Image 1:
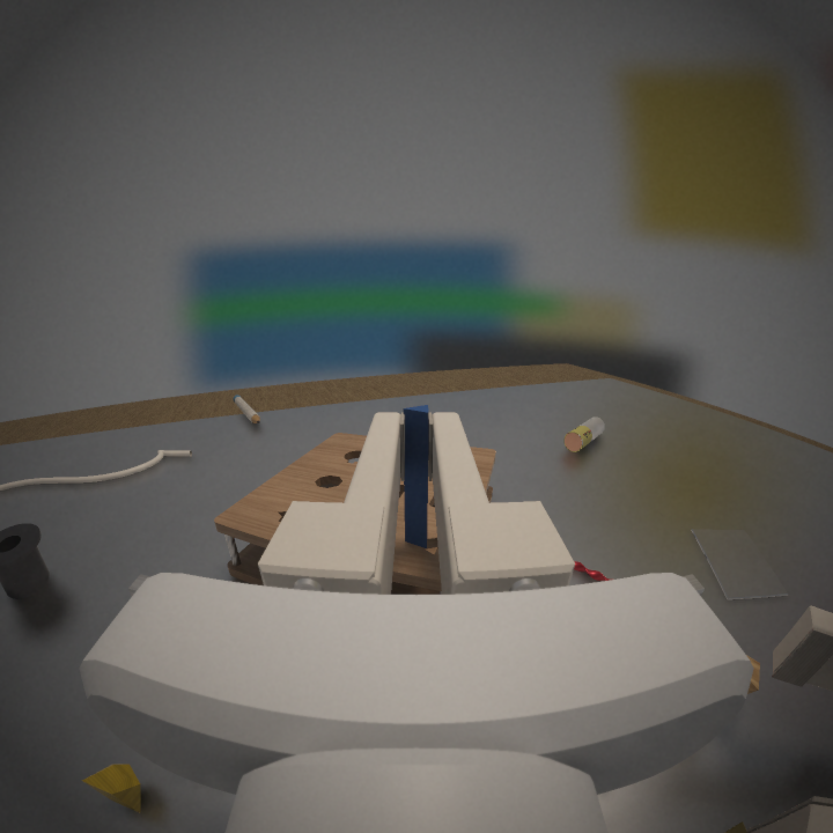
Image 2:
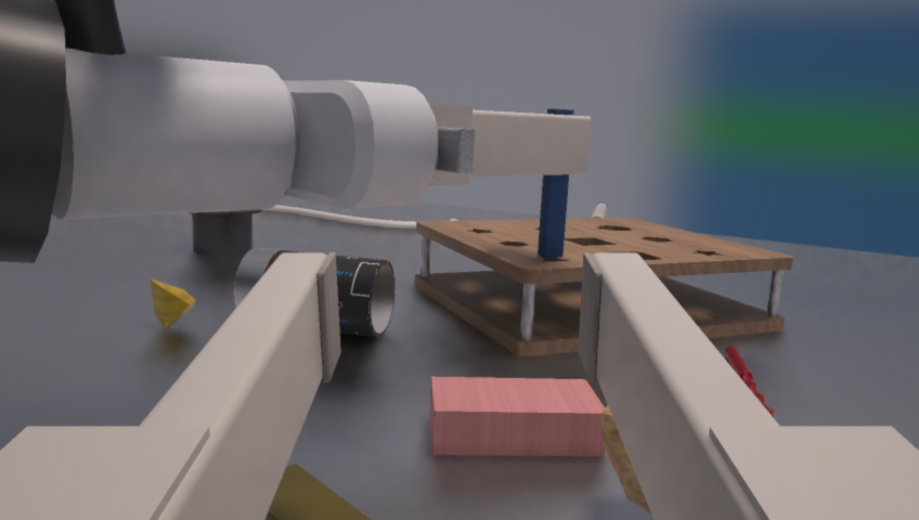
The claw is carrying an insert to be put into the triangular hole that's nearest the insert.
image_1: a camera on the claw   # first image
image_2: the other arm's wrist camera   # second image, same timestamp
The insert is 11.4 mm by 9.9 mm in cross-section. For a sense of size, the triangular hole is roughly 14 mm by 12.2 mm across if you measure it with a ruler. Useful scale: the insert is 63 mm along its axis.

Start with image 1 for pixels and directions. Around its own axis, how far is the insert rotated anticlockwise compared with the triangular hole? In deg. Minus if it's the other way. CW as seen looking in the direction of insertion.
+17
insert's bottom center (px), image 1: [419, 541]
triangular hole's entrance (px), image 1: [429, 543]
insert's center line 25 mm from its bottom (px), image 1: [419, 493]
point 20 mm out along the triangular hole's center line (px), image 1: [430, 506]
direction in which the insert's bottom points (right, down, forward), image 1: [0.00, 0.96, 0.30]
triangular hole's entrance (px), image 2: [553, 259]
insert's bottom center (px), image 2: [548, 256]
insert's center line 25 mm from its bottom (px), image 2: [552, 199]
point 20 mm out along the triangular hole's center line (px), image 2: [557, 212]
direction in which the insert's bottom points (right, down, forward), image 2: [-0.05, 0.98, 0.20]
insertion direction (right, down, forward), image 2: [-0.05, 0.98, 0.20]
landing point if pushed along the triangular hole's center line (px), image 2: [548, 257]
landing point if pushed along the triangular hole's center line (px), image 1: [419, 541]
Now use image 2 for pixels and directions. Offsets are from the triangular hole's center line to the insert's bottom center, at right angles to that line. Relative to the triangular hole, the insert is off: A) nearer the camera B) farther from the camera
B
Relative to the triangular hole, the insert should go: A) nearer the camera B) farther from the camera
A
